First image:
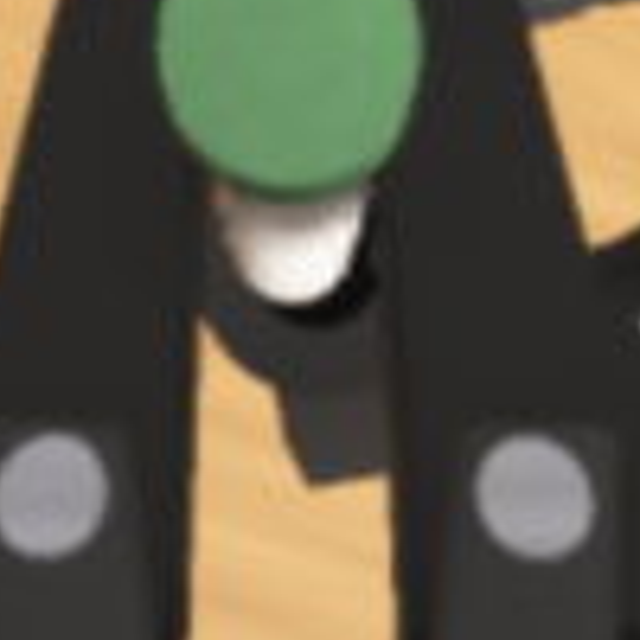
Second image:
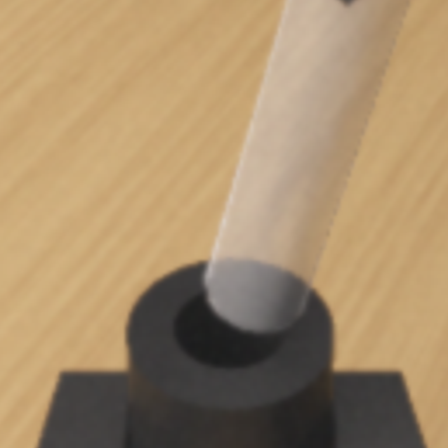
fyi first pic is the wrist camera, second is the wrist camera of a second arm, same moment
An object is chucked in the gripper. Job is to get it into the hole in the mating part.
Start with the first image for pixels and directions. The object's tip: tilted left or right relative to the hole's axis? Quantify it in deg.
2 degrees right
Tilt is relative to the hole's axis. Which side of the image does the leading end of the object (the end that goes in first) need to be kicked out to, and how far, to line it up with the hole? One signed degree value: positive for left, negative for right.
2°
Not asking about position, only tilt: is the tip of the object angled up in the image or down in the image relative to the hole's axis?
Down
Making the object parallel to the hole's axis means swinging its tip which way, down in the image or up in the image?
Up
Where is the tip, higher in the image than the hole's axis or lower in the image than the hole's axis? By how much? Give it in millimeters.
2 mm higher
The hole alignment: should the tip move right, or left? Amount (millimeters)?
2 mm right
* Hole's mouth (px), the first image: [316, 249]
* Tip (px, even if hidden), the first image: [289, 228]
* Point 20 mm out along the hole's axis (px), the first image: [334, 299]
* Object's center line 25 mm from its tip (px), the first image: [289, 183]
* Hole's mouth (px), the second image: [230, 326]
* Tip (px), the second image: [252, 298]
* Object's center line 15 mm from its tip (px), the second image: [294, 168]
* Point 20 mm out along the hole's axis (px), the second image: [229, 143]
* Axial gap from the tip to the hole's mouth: 2 mm
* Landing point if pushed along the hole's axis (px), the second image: [252, 313]
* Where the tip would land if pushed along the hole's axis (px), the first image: [288, 225]
